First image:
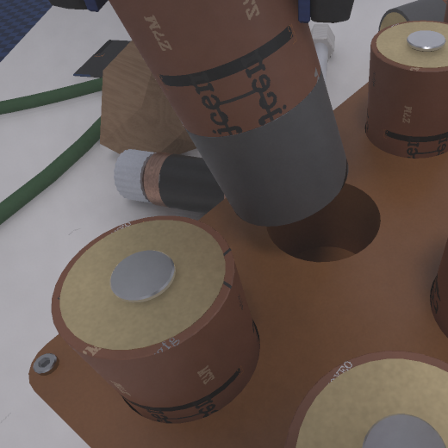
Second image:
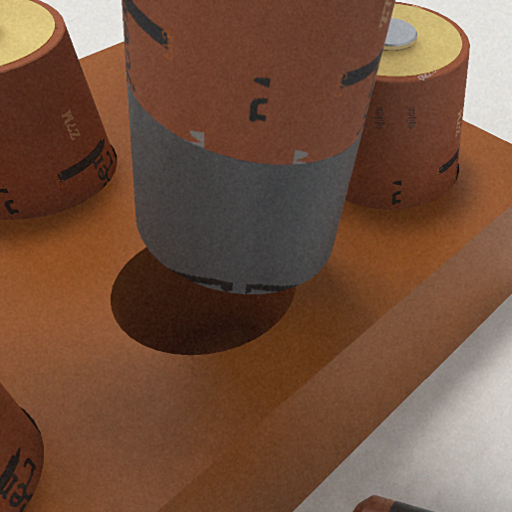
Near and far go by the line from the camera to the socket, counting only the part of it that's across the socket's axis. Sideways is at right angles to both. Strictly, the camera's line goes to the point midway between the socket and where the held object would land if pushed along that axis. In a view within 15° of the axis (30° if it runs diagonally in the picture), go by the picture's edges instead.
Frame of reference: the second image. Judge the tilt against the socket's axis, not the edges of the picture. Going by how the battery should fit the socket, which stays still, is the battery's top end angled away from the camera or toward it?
The top end is angled 5.8 degrees toward the camera.
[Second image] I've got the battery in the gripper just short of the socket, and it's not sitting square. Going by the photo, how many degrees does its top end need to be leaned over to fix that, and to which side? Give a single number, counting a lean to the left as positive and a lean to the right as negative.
12.5°
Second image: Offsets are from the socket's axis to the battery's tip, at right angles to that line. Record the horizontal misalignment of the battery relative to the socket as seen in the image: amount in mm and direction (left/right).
8.6 mm right
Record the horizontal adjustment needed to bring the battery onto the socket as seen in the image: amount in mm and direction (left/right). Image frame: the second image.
8.6 mm left
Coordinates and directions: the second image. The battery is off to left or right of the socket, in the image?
Right
